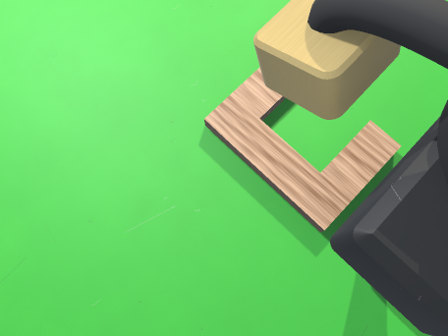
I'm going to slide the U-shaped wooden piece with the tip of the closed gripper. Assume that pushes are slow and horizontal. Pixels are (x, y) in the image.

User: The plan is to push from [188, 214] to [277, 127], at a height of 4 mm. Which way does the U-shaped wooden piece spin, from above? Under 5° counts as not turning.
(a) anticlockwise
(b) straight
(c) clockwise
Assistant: c
